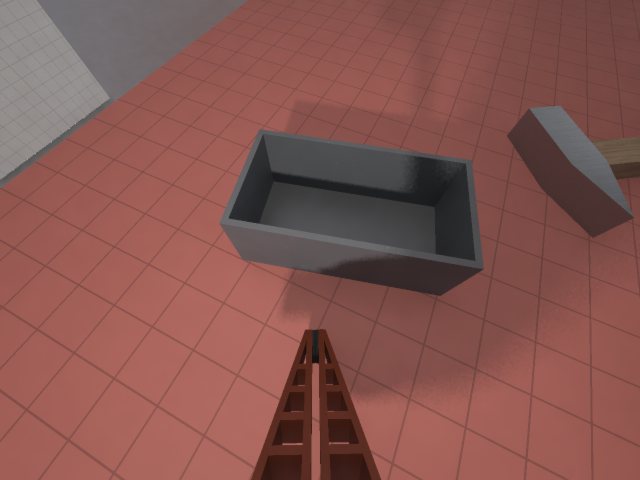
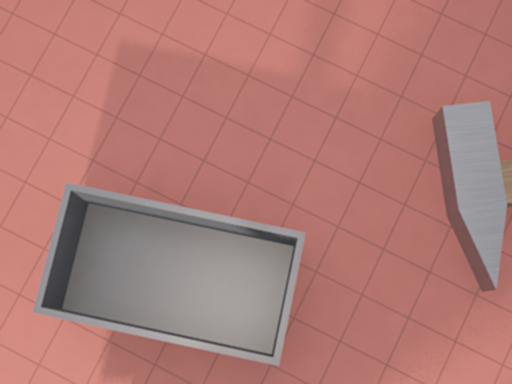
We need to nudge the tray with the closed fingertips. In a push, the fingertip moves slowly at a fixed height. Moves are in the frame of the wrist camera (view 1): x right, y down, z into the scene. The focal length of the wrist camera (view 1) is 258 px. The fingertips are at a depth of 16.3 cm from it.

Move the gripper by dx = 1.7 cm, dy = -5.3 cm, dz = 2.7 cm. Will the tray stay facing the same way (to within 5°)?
Yes
